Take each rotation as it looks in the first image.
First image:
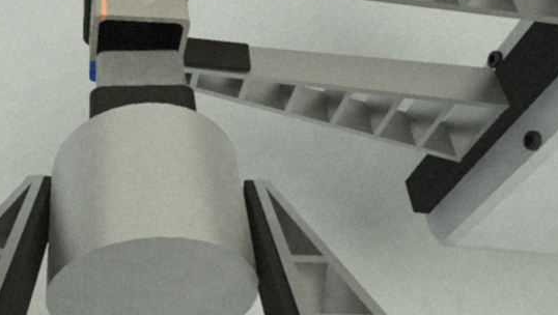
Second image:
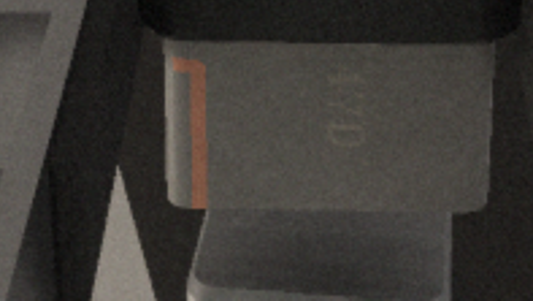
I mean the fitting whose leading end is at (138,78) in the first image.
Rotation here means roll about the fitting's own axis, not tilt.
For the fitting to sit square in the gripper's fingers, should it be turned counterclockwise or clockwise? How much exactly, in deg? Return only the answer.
Counterclockwise, 1.6 deg
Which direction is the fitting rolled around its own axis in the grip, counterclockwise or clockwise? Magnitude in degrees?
Clockwise, 1.6 deg
